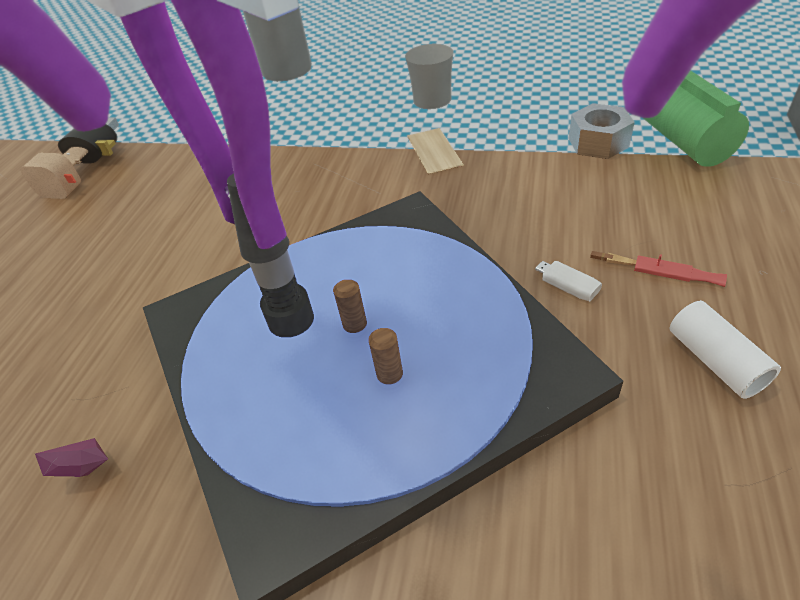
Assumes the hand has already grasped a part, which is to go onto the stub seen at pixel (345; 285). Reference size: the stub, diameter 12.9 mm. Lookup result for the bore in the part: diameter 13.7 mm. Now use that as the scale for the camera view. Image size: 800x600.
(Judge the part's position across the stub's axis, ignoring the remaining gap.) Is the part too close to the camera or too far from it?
Too close
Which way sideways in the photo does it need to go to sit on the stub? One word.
right
